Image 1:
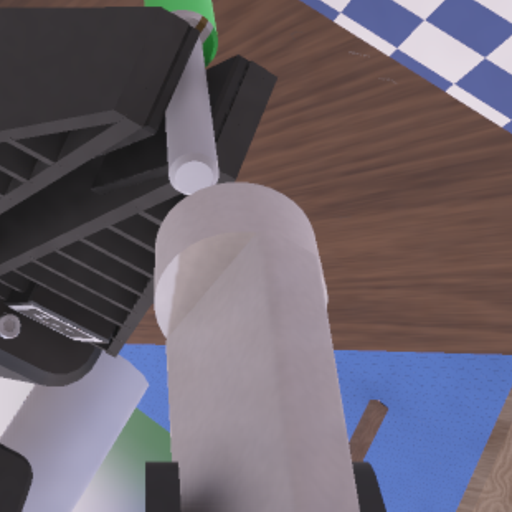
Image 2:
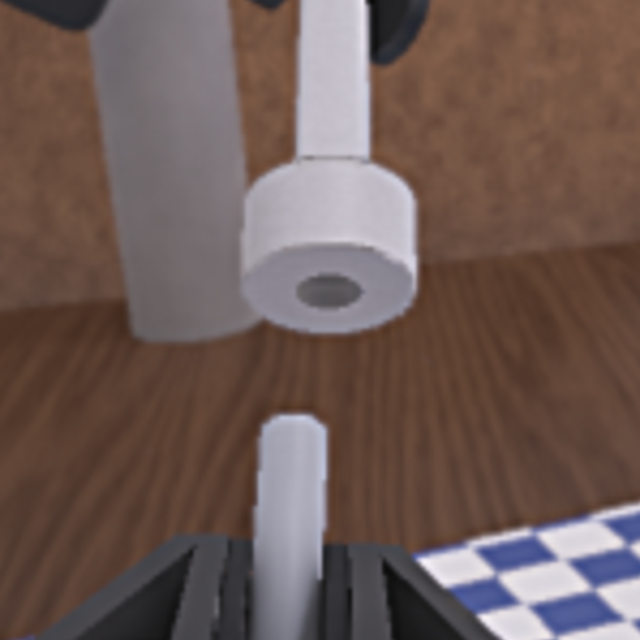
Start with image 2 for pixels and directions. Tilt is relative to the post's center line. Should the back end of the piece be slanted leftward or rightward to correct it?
It should be slanted rightward.
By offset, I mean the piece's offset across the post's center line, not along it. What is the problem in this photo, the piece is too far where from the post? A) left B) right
B
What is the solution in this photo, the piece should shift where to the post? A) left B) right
A
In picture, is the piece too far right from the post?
Yes
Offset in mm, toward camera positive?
-2.1 mm
